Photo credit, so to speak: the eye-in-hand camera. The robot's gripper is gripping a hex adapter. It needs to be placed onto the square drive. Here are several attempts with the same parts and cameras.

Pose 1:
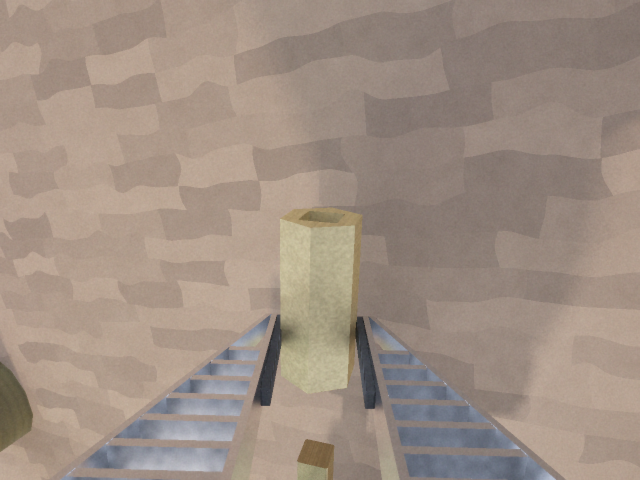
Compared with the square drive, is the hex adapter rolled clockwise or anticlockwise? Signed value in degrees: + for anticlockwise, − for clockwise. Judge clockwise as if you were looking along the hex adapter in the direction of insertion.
0
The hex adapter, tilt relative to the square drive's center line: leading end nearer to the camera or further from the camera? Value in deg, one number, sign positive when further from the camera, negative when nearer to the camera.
0
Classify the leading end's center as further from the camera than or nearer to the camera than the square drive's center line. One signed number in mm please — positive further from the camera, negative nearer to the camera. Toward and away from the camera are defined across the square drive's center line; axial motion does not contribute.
0.1
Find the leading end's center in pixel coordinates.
x=318, y=371
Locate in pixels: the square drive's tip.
x=316, y=453

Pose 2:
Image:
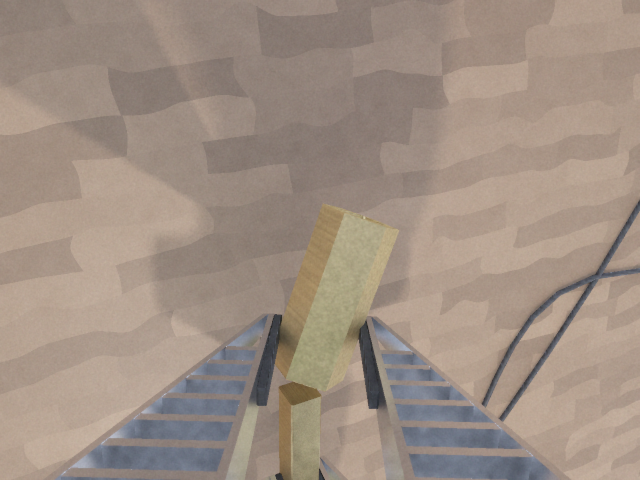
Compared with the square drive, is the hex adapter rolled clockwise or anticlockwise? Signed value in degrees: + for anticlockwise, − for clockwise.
1
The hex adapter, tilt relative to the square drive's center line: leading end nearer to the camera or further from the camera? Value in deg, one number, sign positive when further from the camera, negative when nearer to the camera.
-9
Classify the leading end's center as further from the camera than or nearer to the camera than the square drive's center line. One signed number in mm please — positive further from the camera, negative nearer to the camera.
-1.3
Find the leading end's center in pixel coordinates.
x=306, y=369
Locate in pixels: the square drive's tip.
x=299, y=391

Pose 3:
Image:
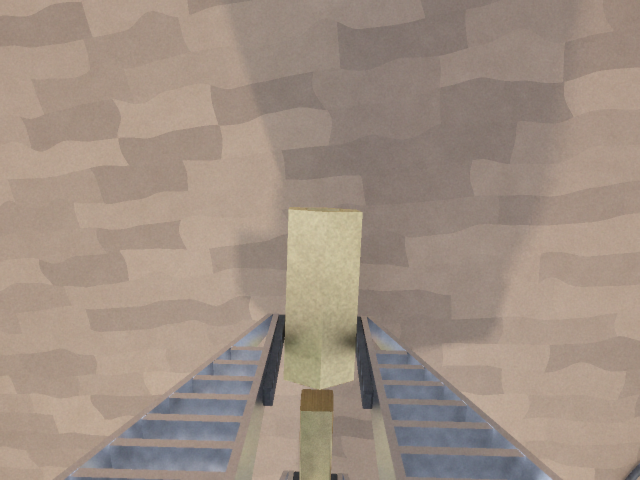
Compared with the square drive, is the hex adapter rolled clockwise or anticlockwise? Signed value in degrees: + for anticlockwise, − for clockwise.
3
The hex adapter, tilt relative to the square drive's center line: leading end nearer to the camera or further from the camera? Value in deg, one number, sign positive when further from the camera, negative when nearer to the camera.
-11
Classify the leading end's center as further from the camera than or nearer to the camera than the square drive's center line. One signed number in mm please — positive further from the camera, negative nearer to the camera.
-2.0
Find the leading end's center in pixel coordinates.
x=317, y=371
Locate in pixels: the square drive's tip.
x=317, y=400

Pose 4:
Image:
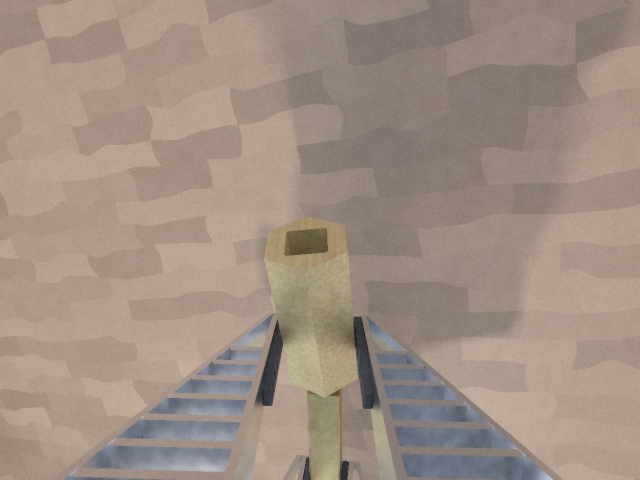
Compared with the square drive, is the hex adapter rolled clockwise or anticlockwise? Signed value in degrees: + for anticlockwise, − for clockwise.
7
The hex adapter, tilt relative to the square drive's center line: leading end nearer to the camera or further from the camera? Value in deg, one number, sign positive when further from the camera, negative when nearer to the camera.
18
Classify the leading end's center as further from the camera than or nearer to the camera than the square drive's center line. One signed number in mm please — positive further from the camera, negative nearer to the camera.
-0.1
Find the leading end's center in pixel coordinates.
x=324, y=365
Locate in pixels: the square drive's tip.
x=324, y=385

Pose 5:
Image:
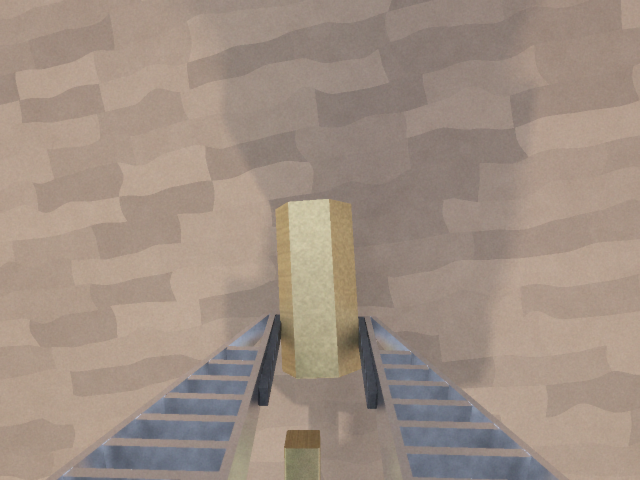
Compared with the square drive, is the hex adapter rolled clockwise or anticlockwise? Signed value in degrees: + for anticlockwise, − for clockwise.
24
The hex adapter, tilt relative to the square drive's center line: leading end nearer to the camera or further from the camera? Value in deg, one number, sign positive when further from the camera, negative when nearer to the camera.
-9
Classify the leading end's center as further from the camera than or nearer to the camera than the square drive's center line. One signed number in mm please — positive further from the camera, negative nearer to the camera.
-0.4
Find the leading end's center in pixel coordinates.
x=321, y=370
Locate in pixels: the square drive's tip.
x=302, y=438

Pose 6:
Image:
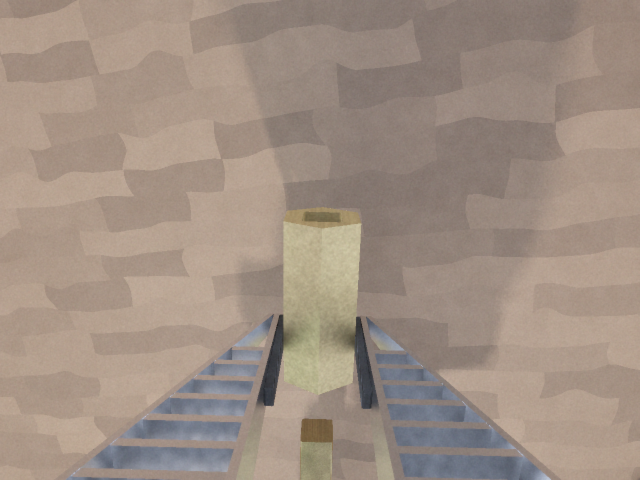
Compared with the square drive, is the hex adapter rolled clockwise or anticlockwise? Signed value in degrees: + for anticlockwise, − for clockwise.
0
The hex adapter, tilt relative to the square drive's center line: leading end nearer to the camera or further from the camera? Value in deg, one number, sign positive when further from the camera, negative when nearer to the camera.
0
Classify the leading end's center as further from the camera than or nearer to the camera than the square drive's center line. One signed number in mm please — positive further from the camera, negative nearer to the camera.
0.0
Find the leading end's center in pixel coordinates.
x=318, y=371
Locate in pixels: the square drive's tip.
x=316, y=430

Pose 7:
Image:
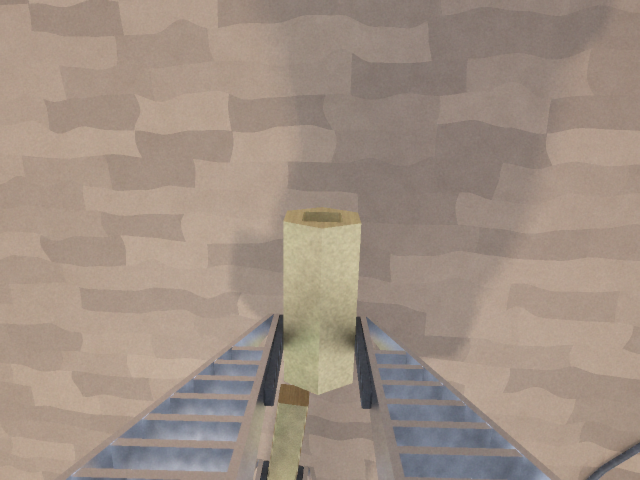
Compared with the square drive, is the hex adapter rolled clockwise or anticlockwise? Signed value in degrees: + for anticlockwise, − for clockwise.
0
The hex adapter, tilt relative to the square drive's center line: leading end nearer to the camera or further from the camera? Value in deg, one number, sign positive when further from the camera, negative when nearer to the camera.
1
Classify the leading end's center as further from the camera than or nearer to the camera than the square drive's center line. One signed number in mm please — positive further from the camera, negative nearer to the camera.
-8.8
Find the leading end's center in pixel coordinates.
x=318, y=371
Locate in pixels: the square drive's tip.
x=294, y=394

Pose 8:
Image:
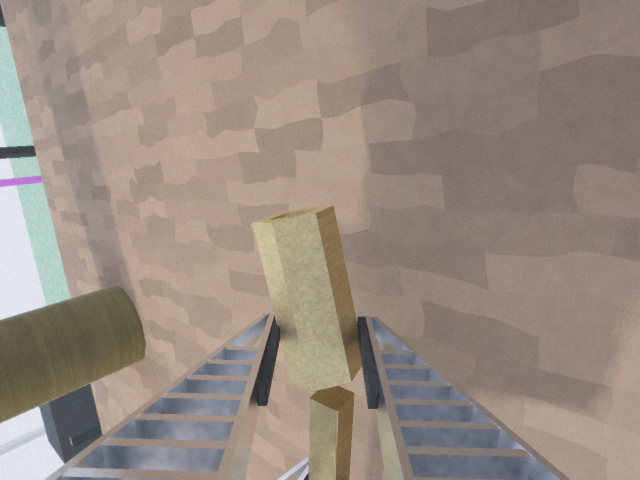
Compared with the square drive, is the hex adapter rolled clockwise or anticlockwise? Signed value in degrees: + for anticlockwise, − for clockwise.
9
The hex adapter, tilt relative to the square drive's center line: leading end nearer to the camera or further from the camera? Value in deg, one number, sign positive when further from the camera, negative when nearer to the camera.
-6
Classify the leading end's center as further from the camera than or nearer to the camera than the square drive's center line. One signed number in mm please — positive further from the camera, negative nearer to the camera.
0.9
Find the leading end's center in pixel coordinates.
x=327, y=371
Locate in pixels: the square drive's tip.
x=332, y=395
